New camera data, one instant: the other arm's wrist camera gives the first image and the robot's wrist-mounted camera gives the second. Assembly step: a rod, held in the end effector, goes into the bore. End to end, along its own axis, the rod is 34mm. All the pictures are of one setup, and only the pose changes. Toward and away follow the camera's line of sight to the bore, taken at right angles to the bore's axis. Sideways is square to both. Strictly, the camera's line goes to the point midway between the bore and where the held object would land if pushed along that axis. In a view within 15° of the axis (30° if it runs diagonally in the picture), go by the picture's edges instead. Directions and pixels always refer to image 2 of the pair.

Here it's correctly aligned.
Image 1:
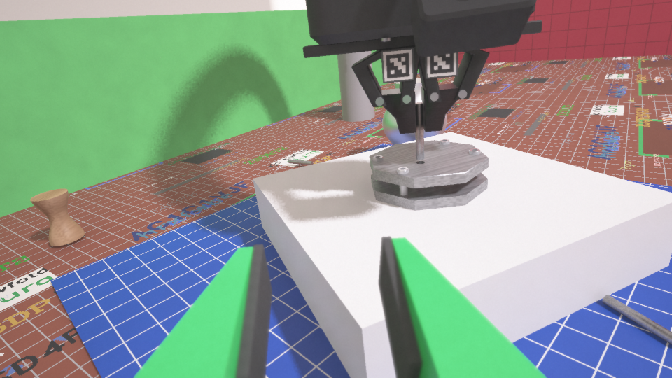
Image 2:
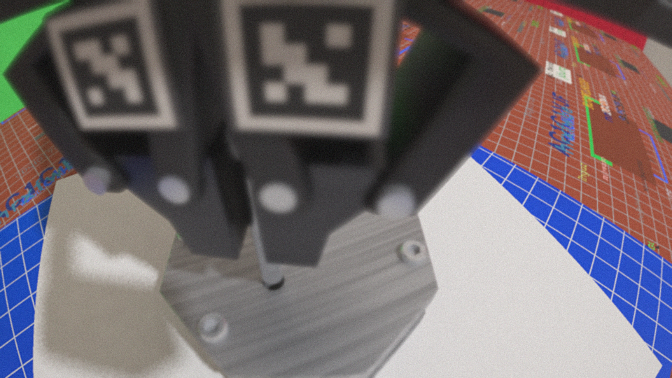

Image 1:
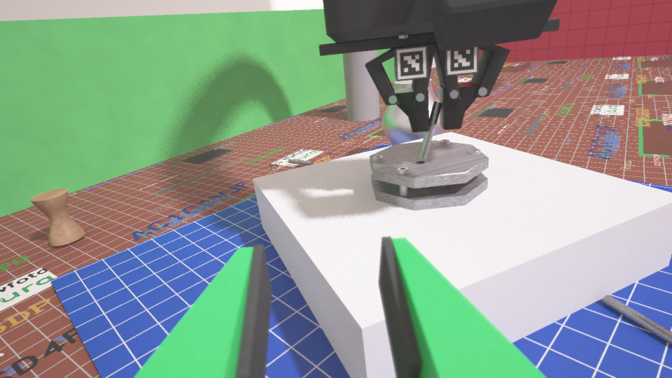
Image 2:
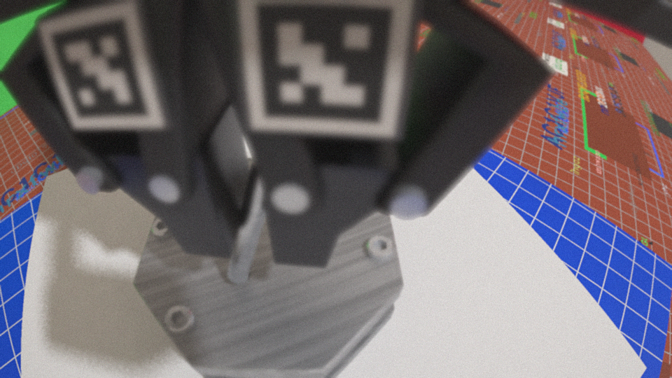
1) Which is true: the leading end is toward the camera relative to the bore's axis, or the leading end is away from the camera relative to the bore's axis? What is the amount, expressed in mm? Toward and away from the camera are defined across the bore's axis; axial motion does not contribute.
Toward, 2.4 mm

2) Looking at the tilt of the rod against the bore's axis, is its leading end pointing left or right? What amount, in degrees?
Left, 19 degrees
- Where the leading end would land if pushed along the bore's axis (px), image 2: (240, 282)

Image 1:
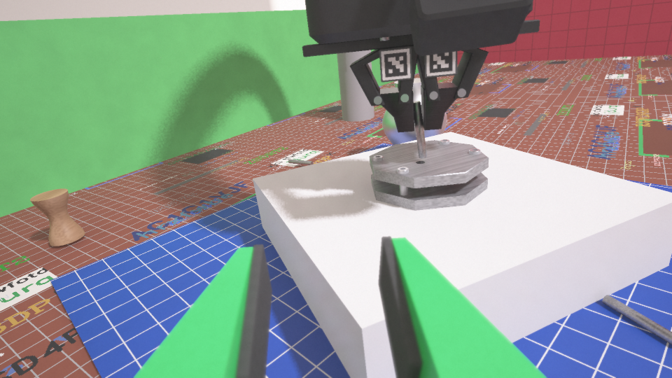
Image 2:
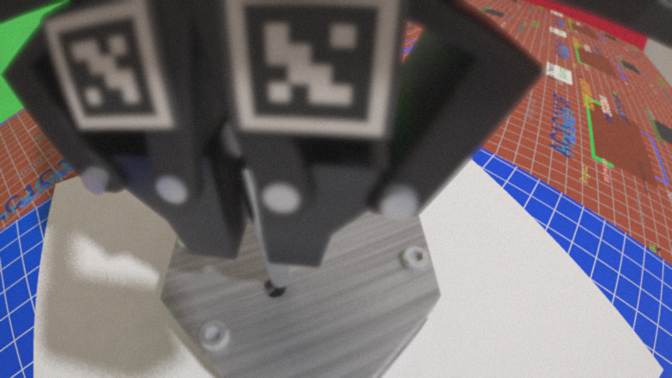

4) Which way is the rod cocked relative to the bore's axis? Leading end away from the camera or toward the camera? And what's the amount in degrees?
Toward, 4 degrees

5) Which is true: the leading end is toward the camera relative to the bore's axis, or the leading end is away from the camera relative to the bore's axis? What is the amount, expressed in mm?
Away, 0.3 mm

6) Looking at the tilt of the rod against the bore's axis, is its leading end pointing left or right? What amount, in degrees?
Right, 4 degrees

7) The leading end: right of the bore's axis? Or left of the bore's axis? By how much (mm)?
Right, 1.9 mm
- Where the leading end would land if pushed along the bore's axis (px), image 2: (282, 285)

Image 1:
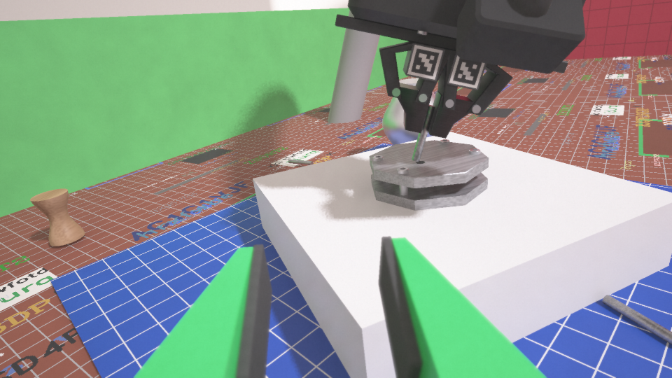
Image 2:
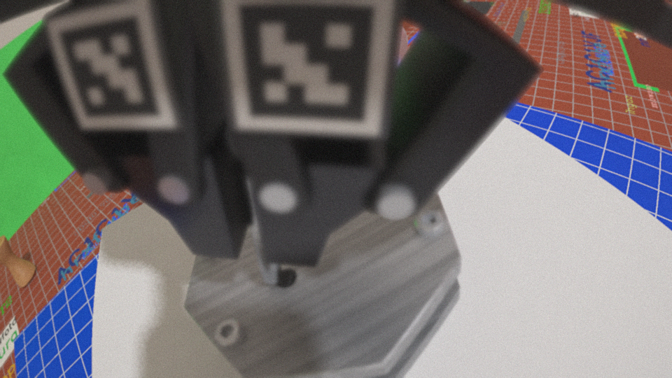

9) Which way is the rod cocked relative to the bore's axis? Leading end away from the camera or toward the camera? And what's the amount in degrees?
Away, 10 degrees

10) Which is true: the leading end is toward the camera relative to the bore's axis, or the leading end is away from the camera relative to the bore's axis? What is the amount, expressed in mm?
Away, 1.8 mm

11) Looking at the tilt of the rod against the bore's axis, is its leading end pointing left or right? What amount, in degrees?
Left, 13 degrees

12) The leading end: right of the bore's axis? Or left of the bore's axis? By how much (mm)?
Left, 2.3 mm
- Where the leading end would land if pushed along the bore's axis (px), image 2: (274, 279)

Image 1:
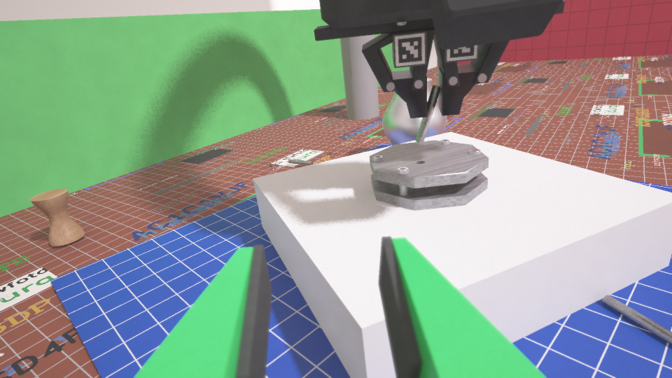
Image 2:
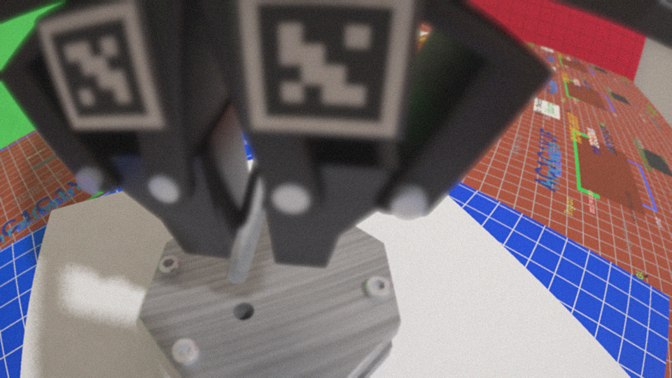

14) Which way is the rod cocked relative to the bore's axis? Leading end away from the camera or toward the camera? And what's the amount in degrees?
Away, 10 degrees

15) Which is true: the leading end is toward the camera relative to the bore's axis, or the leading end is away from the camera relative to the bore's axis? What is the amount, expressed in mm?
Away, 1.9 mm

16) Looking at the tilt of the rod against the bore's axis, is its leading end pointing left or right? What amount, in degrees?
Left, 16 degrees

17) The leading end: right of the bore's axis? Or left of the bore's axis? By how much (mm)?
Right, 0.8 mm
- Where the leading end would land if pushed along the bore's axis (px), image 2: (244, 304)

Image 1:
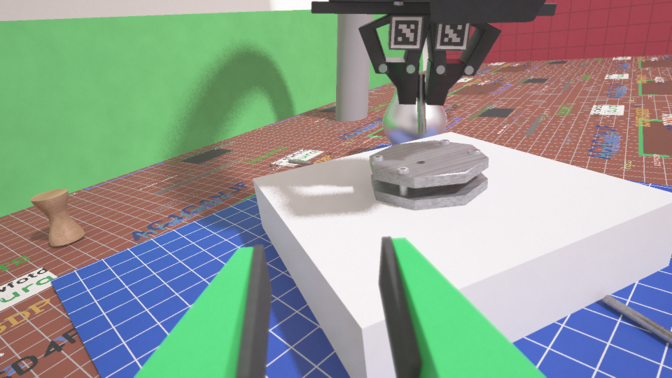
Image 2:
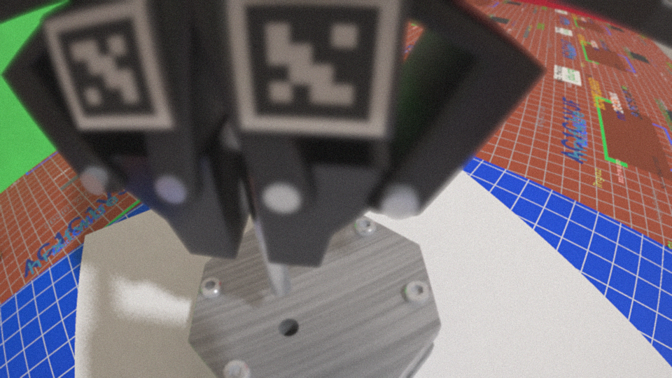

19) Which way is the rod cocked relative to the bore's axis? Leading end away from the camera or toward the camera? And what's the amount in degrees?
Toward, 7 degrees

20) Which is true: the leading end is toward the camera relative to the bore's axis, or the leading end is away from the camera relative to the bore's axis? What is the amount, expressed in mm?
Away, 0.1 mm

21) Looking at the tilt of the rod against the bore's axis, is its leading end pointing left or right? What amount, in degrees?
Left, 4 degrees

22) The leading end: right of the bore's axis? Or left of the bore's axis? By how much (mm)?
Right, 1.9 mm
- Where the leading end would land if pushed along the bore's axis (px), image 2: (295, 324)
